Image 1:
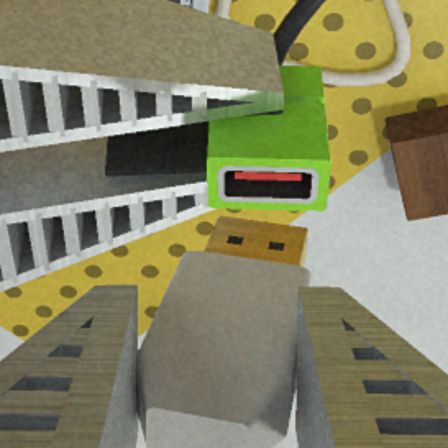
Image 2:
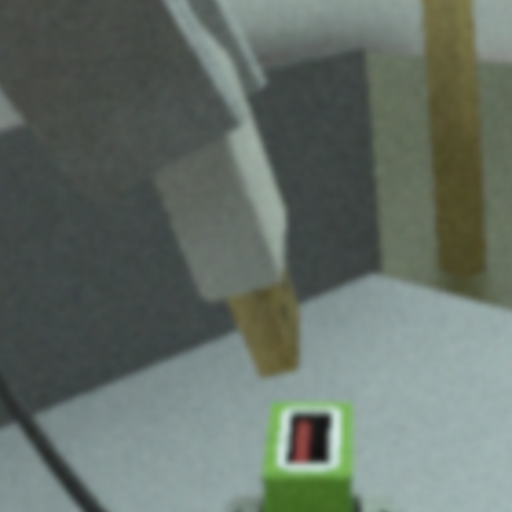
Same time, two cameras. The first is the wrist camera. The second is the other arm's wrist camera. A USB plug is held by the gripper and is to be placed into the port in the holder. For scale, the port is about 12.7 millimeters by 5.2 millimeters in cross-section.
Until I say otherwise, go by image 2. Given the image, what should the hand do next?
Tilt the USB plug's rear end 16° to the right and 10° further from the camera, pivoting on its tip. Shift the USB plug 3.0 mm to the right and 0.7 mm further from the camera. Then push it straight in.
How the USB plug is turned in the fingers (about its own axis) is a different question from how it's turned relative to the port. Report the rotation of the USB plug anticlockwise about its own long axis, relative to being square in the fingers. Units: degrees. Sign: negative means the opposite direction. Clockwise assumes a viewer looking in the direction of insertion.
-1
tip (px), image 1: [262, 235]
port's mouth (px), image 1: [267, 184]
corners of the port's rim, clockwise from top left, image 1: [224, 170], [312, 172], [310, 198], [224, 196]
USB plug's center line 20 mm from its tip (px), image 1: [233, 327]
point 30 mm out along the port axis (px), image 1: [269, 361]
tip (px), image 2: [281, 344]
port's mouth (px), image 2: [309, 437]
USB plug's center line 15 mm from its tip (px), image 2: [238, 233]
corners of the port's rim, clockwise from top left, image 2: [290, 411], [332, 411], [330, 465], [284, 465]
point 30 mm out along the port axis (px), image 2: [303, 195]
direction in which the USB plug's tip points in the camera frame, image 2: [0.28, 0.84, 0.46]
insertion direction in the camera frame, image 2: [0.01, 0.95, 0.32]
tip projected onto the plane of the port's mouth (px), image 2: [284, 440]
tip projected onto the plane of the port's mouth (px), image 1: [262, 169]
